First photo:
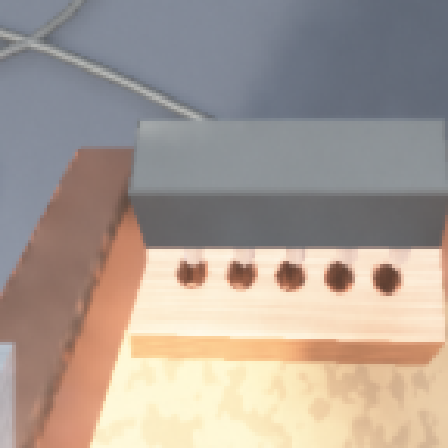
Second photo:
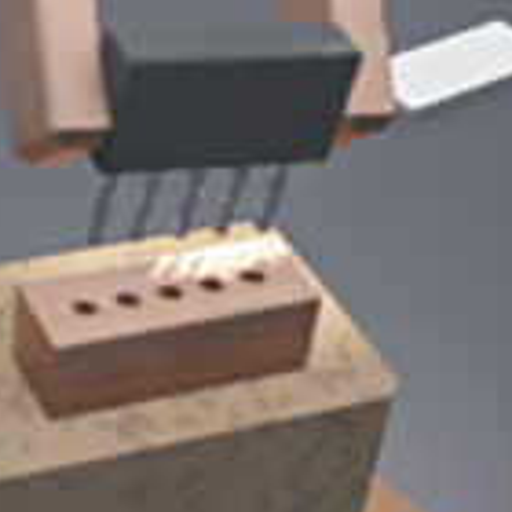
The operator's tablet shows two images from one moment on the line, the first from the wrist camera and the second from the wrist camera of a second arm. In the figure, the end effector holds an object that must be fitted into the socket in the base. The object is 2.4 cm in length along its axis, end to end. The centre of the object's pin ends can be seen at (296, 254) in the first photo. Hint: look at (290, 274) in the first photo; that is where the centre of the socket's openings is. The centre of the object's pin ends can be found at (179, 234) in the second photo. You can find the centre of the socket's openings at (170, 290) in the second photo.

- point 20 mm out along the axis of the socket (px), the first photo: (309, 213)
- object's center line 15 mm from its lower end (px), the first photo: (292, 195)
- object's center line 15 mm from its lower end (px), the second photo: (214, 116)
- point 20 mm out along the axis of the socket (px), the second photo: (194, 135)
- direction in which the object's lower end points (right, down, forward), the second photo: [-0.18, 0.74, 0.65]
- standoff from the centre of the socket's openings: 7 mm
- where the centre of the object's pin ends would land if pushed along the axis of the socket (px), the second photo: (170, 289)
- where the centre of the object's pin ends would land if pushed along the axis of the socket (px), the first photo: (290, 275)

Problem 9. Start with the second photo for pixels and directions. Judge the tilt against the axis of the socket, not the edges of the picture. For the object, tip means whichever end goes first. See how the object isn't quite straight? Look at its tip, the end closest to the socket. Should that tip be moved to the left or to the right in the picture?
Right

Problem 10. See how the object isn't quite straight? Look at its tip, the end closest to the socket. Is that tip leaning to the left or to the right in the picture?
Left

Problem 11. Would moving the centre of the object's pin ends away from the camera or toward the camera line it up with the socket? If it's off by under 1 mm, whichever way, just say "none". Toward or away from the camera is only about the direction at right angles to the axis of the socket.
none

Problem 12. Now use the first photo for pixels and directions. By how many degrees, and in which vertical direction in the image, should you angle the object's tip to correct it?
3.0° up

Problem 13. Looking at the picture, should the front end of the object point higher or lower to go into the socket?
higher

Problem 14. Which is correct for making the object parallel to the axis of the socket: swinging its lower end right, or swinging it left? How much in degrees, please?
6.3 degrees left

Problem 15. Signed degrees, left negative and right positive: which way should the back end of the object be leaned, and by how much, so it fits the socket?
+6.3°
